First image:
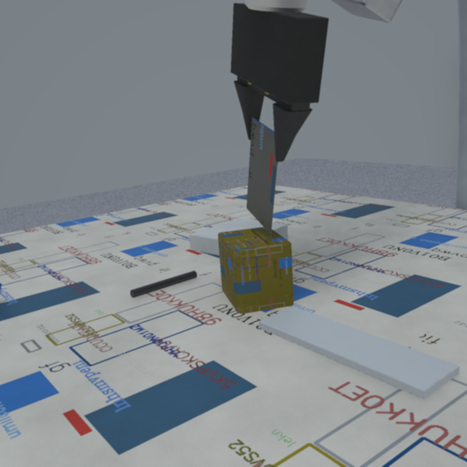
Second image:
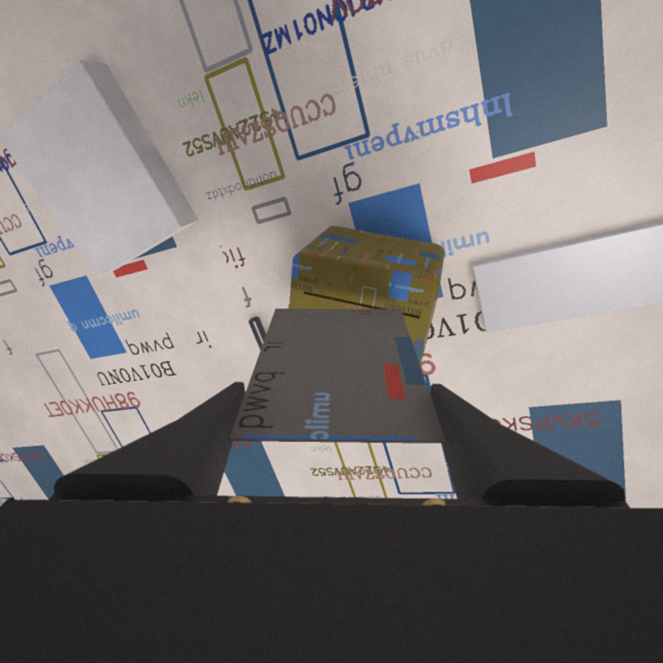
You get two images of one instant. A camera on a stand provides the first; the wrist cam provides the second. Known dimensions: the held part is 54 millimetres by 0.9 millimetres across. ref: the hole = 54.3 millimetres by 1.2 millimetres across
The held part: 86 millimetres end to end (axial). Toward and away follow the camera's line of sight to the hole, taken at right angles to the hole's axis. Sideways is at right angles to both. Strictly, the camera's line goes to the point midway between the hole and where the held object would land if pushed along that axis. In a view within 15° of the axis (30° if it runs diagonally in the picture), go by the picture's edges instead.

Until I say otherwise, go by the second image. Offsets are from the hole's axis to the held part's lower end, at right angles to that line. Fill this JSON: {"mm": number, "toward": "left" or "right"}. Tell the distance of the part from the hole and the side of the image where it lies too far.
{"mm": 7.3, "toward": "left"}
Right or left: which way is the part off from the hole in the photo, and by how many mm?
Left, 7.3 mm
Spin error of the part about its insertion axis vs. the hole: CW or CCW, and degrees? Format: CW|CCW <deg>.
CCW 7
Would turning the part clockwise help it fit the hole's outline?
Yes.
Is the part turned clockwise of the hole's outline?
No.
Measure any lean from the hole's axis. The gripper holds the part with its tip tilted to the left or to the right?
The tip is tilted to the left.
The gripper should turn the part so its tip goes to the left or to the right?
So the tip goes to the right.
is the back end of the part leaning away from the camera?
no
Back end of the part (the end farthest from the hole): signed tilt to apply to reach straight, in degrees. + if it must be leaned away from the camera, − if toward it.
8°
